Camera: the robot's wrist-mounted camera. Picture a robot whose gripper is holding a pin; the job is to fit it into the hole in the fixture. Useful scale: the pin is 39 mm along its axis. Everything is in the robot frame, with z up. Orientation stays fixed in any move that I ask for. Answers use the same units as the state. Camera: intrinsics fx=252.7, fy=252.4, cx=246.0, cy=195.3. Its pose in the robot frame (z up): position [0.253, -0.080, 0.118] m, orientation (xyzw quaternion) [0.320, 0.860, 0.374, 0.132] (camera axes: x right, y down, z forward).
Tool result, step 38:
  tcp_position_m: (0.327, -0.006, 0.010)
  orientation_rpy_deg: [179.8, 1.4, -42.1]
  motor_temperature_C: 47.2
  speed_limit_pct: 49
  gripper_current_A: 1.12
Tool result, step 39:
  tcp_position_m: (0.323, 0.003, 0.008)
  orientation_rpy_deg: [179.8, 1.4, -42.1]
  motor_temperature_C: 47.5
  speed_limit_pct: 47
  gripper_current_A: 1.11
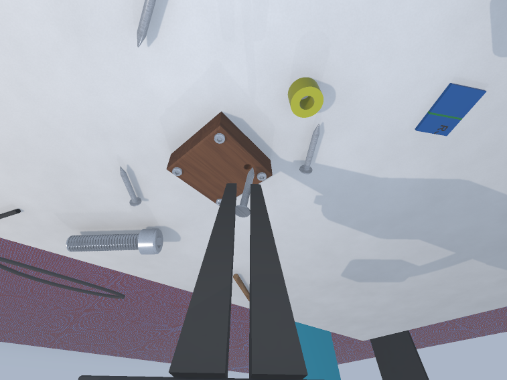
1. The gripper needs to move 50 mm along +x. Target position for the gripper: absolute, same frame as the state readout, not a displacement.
(0.373, 0.003, 0.008)

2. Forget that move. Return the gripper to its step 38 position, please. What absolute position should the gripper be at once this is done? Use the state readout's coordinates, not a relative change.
(0.327, -0.006, 0.010)
